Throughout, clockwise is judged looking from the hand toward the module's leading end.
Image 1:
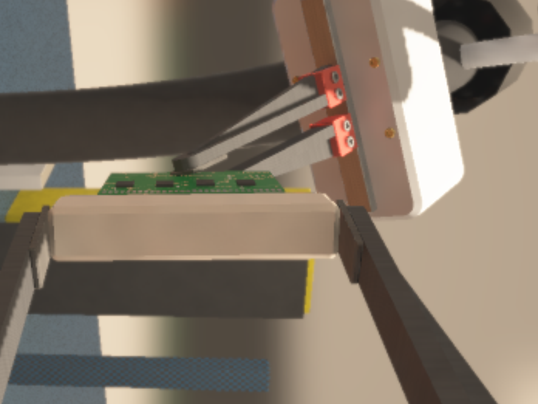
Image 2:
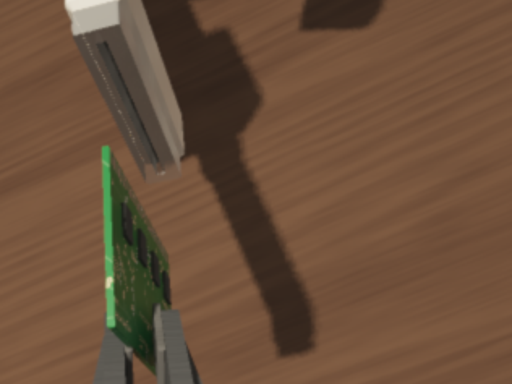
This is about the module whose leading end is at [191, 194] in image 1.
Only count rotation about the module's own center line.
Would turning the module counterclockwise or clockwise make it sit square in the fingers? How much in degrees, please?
clockwise, 15.2°
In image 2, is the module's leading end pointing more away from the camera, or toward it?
away
